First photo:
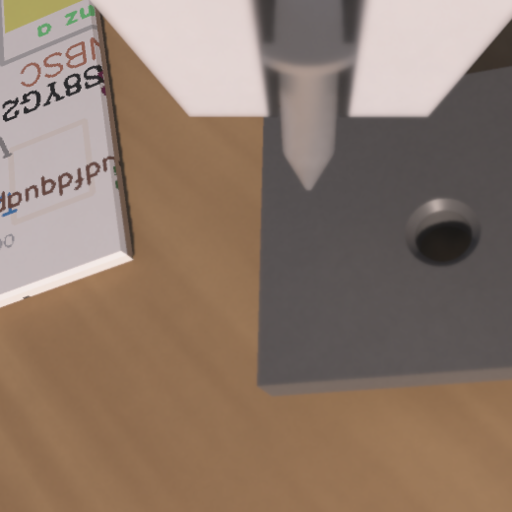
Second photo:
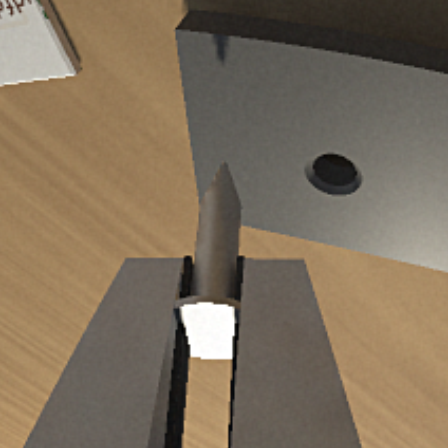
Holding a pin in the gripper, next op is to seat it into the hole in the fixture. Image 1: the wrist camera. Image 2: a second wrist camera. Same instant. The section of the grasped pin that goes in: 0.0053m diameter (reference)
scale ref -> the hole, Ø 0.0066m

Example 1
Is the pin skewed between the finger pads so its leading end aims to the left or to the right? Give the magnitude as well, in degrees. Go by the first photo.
0 deg
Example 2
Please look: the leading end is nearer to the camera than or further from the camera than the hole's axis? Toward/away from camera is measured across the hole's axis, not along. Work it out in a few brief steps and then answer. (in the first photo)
The first photo: leading end at (308, 187), hole at (442, 231)
The second photo: leading end at (224, 163), hole at (333, 174)
Let g be the gap along the axis, d the offset away from the first photo's camera, and s the offset to the right in the first photo
s ≈ -12.1 mm
In the first photo it looks 8.4 mm out along the axis: 0.44 g + 0.89 d + 0.15 s = 8.4
In the second photo it looks 2.9 mm out along the axis: 0.72 g - 0.63 d - 0.3 s = 2.9
Solving: g = 6.3 mm, d = 8.4 mm
So: Further
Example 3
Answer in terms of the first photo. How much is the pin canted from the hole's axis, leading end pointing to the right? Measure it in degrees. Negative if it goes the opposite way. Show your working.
Leading end at (308, 187)
20 mm back along its center line: (308, 67)
If it were straight, that would be at (247, 77)
The difference has a component of 60.5 px to the right
At about 11.39 px/mm, that's 60.5 / 11.39 = 5.3 mm
Its rear end leans asin(5.3 / 20) = 15° that way, so its leading end points to the left
So: -15
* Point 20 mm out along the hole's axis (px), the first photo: (420, 136)
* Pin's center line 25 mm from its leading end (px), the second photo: (211, 318)
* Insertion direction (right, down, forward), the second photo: [0.28, -0.79, 0.54]
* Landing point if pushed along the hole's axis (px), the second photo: (239, 133)
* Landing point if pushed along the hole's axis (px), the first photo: (322, 212)
